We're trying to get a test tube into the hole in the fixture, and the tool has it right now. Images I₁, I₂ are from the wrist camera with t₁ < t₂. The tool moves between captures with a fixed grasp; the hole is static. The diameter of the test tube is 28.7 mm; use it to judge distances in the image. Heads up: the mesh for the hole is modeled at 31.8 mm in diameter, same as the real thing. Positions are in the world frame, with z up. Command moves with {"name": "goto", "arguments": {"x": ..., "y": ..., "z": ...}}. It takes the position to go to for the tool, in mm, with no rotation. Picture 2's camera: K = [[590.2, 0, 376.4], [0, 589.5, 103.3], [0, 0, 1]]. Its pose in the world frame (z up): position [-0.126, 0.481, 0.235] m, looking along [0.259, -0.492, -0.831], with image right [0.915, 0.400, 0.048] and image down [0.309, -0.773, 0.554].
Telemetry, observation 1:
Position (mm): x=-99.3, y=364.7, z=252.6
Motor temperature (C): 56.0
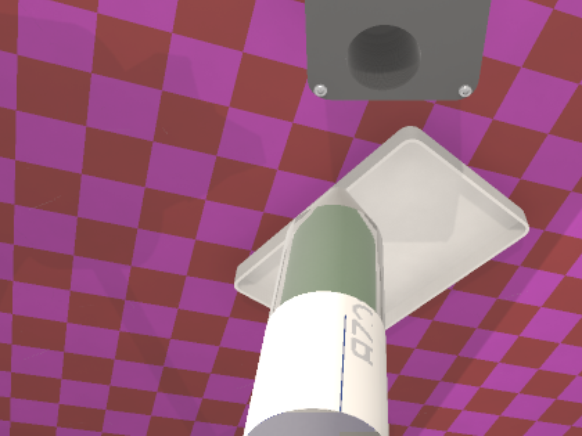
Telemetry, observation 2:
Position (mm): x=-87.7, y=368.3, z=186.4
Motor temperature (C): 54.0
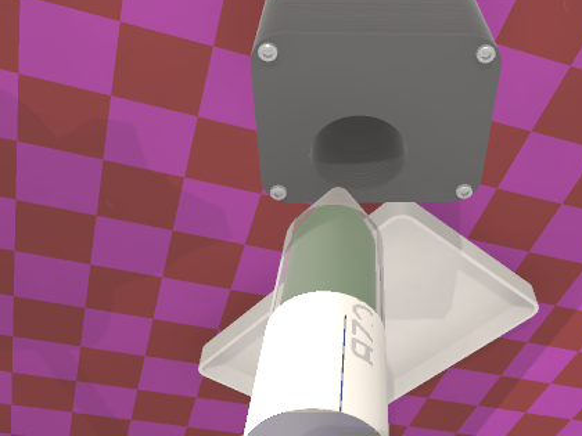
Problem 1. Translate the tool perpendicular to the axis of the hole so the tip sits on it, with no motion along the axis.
{"name": "goto", "arguments": {"x": -86.6, "y": 383.5, "z": 186.4}}
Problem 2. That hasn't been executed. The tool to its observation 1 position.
{"name": "goto", "arguments": {"x": -99.3, "y": 364.7, "z": 252.6}}
